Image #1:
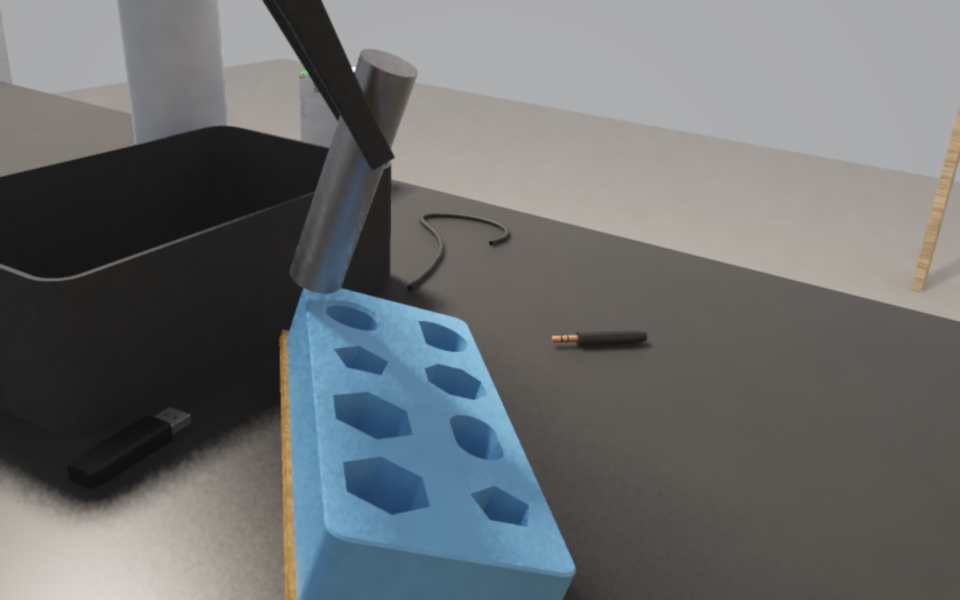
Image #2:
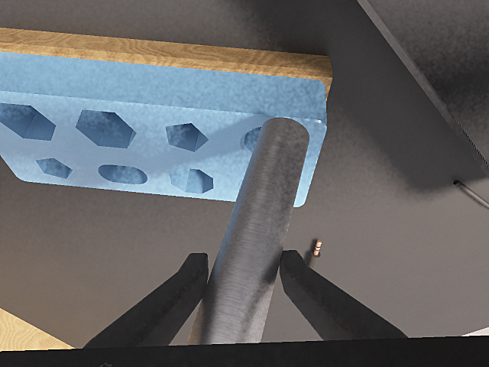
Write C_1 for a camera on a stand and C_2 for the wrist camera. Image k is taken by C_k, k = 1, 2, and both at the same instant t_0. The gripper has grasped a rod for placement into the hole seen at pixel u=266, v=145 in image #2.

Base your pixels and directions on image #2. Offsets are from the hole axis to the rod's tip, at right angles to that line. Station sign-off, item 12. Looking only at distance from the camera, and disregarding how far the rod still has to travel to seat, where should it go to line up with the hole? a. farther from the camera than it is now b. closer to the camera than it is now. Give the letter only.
a

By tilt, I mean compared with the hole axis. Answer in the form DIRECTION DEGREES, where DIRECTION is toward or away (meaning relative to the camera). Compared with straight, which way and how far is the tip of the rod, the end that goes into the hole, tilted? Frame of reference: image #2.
away 2

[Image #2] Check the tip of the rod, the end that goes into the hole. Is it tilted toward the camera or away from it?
Away from it

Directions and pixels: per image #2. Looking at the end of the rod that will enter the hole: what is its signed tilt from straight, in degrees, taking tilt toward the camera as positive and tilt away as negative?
-2°

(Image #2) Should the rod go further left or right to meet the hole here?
left

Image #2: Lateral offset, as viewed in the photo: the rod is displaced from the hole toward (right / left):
Right

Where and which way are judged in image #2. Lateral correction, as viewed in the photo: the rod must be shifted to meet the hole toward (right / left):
Left

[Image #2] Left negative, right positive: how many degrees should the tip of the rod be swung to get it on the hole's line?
-10°
